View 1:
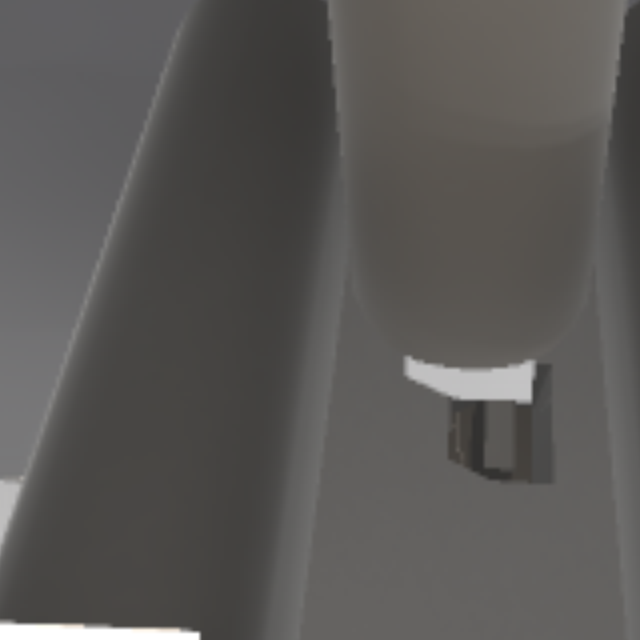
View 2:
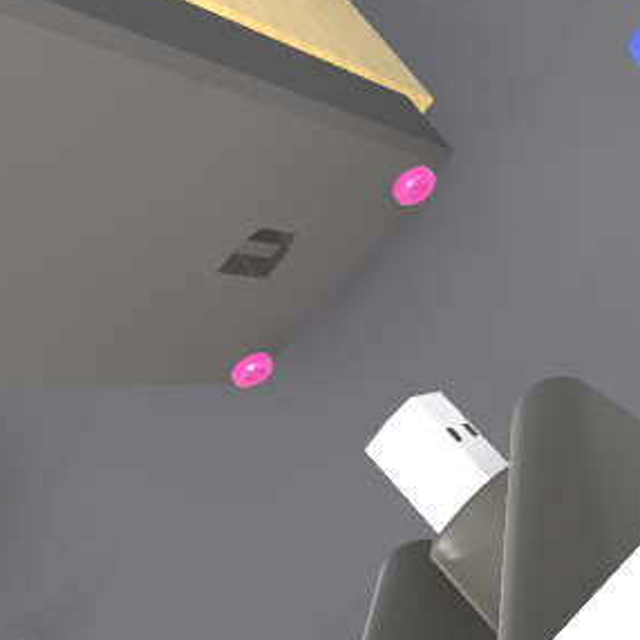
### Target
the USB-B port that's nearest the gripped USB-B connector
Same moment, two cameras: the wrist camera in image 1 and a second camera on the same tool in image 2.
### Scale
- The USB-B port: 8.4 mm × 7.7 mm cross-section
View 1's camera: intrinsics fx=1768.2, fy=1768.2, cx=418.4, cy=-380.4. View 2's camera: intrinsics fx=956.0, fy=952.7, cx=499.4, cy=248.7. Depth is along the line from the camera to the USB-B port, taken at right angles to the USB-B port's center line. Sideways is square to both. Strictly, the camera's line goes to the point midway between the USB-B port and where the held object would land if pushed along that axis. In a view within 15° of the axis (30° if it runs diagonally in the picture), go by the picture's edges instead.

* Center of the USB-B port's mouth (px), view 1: (501, 419)
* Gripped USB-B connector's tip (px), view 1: (469, 332)
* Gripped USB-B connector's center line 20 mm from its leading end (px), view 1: (472, 170)
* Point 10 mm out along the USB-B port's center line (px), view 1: (517, 380)
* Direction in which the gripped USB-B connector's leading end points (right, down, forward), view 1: [0.01, 0.71, 0.71]
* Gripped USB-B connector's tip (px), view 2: (405, 418)
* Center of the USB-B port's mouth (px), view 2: (260, 253)
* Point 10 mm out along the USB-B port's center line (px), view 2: (301, 314)
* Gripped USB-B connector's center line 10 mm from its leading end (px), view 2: (469, 488)
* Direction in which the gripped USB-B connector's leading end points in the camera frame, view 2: [-0.68, -0.64, 0.35]
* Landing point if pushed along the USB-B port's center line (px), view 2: (267, 219)
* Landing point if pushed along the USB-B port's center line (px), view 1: (428, 461)
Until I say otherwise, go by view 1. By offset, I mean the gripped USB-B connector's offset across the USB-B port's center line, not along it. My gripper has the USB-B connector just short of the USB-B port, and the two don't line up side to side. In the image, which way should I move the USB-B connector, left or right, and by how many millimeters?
Right, 4 mm
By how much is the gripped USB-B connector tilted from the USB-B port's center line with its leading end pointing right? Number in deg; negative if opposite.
7
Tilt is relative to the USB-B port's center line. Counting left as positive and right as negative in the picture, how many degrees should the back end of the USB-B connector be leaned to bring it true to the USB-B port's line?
-7°
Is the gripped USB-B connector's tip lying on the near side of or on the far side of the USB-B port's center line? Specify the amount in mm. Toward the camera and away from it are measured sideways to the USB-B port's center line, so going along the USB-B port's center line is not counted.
5 mm to the near side
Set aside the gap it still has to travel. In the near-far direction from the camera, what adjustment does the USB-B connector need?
Move it farther from the camera.
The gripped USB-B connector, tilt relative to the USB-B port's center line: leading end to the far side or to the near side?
Near side
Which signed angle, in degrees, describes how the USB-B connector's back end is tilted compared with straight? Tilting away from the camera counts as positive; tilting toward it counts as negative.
+4°
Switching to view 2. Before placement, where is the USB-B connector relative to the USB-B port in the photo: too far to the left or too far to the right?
It's too far to the right.
